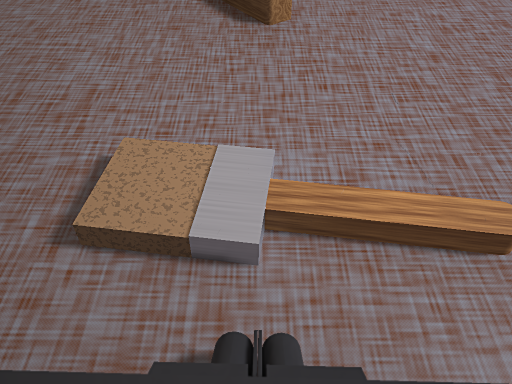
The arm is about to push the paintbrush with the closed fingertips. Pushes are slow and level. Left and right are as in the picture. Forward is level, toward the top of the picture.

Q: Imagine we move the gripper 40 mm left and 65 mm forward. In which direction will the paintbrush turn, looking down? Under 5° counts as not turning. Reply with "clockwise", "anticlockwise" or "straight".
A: clockwise

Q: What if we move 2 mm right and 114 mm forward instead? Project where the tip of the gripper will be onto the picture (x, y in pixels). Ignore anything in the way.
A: (261, 131)

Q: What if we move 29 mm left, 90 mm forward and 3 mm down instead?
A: (194, 169)

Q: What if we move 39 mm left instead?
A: (129, 353)
